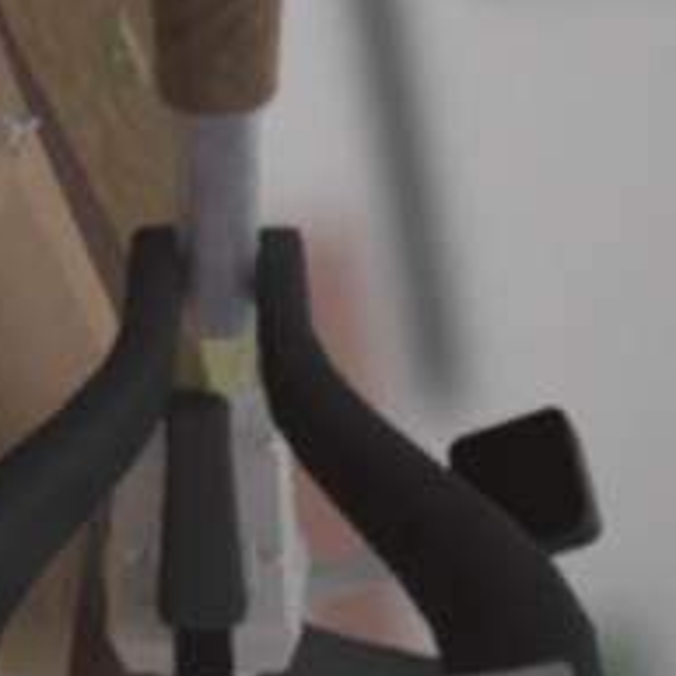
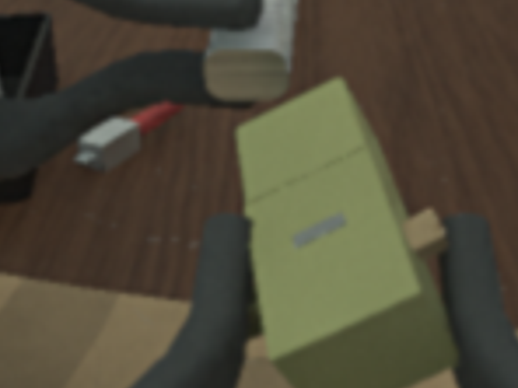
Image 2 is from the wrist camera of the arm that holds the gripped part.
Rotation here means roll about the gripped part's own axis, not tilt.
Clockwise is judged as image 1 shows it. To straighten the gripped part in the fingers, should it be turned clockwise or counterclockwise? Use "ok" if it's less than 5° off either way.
Counterclockwise
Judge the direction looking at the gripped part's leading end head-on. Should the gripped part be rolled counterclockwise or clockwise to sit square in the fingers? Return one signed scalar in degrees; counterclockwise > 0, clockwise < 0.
+25
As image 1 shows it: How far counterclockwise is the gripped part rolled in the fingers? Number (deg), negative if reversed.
-25
